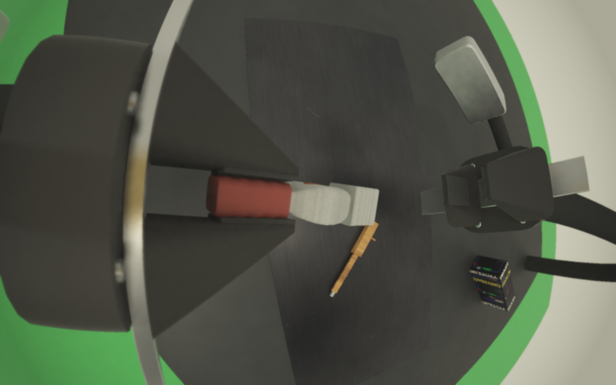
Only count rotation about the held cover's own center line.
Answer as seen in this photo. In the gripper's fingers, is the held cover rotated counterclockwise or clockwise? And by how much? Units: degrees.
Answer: Clockwise, 6°
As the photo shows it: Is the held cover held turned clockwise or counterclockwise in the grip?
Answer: Clockwise
